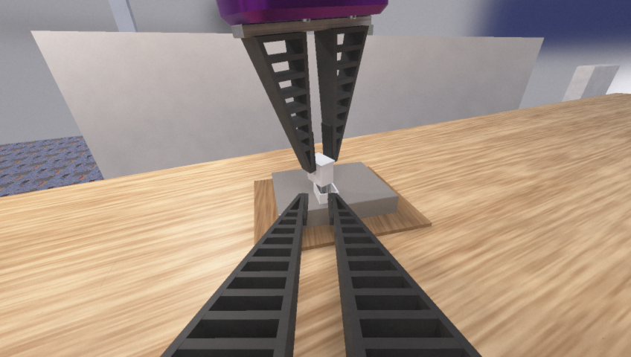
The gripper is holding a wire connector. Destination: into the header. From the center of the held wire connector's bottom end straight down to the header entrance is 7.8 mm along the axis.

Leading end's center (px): [320, 180]
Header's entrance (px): [325, 187]
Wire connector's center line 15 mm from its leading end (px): [320, 165]
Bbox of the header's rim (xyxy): [315, 180, 337, 194]
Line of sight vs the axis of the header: 61 degrees
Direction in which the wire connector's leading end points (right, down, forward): [0.04, 0.86, 0.51]
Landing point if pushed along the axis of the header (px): [320, 187]

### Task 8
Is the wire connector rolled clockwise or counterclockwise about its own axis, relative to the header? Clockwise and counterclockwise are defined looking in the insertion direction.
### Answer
Counterclockwise

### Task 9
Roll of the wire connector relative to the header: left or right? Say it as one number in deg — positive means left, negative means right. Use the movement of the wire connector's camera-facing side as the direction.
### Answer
-24

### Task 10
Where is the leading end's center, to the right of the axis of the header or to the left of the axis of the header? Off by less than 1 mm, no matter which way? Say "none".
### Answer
Left

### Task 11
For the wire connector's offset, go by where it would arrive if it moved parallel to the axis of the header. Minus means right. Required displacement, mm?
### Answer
-4.7 mm
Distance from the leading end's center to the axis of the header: 0.47 cm
